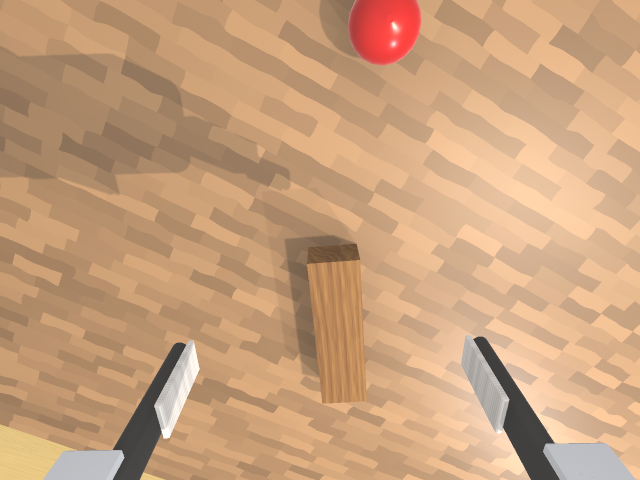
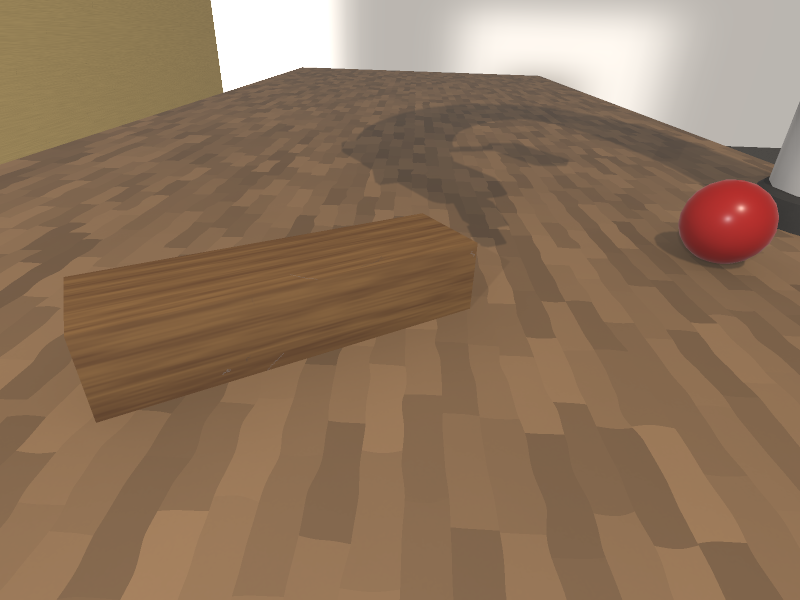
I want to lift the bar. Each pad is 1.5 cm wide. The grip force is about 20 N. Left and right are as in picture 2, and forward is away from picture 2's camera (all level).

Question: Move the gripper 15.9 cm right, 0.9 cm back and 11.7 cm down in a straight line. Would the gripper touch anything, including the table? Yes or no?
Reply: Yes
